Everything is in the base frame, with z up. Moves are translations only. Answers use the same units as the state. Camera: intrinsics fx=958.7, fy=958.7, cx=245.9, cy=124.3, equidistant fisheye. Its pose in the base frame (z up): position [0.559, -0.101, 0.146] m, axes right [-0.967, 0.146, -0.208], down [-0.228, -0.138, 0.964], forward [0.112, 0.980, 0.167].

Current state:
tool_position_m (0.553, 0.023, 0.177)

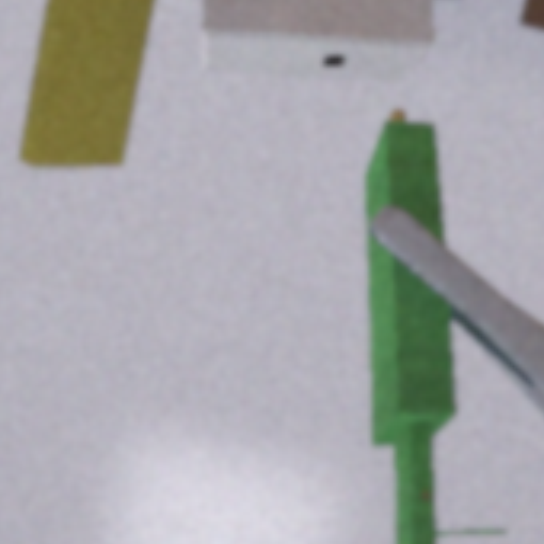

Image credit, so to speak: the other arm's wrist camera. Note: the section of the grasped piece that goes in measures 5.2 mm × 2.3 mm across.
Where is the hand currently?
(0.553, 0.023, 0.177)
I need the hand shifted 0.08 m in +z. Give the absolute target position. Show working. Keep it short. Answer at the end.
Now at (0.553, 0.023, 0.177)
Move by (0.000, 0.000, 0.080)
x: 0.553 + 0.000 = 0.553
y: 0.023 + 0.000 = 0.023
z: 0.177 + 0.080 = 0.257
=> (0.553, 0.023, 0.257)
